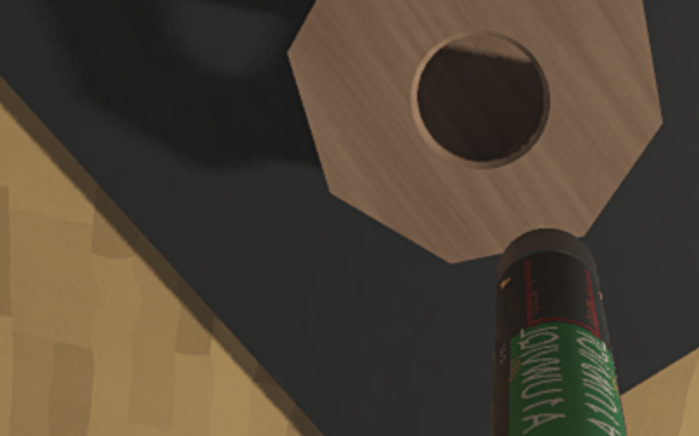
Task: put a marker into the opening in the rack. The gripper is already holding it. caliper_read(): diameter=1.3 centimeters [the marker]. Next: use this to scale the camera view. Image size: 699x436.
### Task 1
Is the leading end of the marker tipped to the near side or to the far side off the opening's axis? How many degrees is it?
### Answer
far side, 1°
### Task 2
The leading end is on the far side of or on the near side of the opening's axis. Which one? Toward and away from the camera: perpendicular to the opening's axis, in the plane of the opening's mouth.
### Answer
far side
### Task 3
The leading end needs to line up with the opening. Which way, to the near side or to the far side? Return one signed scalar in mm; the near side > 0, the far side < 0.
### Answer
12
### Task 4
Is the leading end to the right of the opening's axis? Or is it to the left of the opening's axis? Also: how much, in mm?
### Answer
right, 9 mm
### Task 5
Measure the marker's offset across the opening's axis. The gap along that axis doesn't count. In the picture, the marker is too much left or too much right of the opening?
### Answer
Too much right
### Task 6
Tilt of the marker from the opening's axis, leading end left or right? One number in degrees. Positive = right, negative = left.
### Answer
0
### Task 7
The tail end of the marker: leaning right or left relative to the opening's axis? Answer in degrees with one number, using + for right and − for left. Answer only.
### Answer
0
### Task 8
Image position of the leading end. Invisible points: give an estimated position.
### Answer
(546, 273)
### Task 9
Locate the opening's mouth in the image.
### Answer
(480, 101)
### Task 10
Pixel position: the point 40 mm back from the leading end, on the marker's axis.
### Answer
(557, 409)
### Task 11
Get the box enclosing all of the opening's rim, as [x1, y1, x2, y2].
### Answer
[416, 36, 544, 163]
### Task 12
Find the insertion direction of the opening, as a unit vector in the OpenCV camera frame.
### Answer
[-0.05, -0.45, 0.89]
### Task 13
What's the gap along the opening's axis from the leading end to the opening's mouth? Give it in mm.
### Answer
Can't tell exactly when looking along the axis: about 28 to 48 mm. A side view would settle it.
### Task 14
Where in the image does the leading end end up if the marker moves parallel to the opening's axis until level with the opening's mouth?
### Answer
(538, 176)
